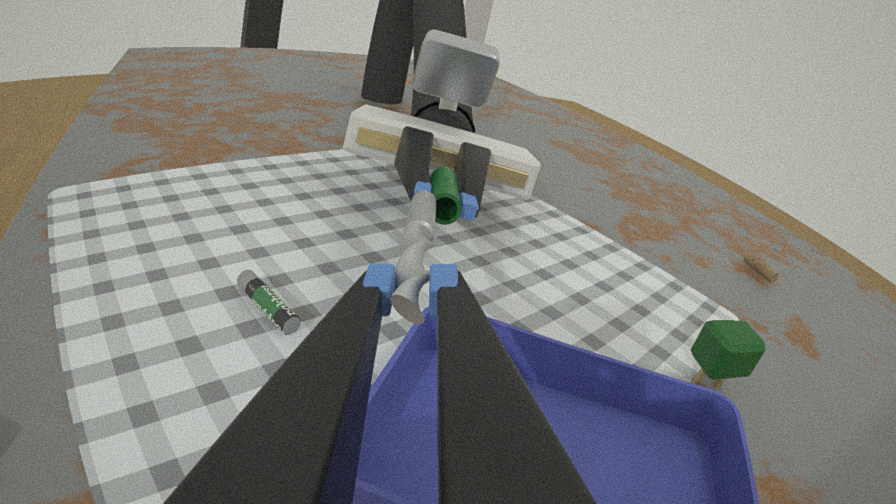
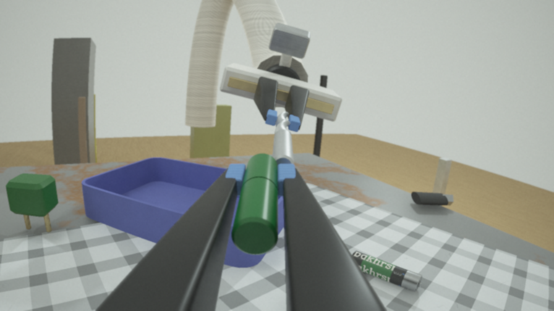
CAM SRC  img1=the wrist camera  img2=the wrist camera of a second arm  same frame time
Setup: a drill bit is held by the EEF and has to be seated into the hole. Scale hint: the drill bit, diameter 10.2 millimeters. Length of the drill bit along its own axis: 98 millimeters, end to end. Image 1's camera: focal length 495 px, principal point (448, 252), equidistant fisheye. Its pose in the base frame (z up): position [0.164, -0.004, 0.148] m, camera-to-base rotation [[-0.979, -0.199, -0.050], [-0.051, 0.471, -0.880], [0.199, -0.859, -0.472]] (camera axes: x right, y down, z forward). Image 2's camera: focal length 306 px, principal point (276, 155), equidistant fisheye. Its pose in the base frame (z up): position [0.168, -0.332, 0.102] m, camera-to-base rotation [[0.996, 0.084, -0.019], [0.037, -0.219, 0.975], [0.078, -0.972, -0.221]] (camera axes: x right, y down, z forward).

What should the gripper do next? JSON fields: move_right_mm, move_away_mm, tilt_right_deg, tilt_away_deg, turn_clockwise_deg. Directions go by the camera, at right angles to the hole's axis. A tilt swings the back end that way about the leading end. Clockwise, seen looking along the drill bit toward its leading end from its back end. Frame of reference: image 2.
{"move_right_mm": -9.3, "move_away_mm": 1.1, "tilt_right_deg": -1, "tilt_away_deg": 1, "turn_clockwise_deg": 0}
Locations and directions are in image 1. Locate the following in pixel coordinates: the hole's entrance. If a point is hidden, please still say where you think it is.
(444, 209)
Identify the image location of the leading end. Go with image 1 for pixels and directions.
(424, 201)
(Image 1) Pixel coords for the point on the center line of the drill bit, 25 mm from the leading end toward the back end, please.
(421, 219)
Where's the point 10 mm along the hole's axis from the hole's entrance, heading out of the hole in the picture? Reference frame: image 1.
(445, 216)
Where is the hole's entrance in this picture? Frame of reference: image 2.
(262, 167)
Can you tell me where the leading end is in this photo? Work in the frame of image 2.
(282, 165)
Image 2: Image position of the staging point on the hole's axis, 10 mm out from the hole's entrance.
(263, 159)
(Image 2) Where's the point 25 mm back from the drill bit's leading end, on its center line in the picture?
(282, 147)
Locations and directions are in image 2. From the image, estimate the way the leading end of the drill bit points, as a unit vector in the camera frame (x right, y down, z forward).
[-0.02, 0.35, -0.94]
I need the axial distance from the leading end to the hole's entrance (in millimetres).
0.2
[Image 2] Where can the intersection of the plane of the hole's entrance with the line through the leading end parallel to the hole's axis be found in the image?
(282, 166)
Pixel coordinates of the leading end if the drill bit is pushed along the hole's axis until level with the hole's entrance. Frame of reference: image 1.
(424, 201)
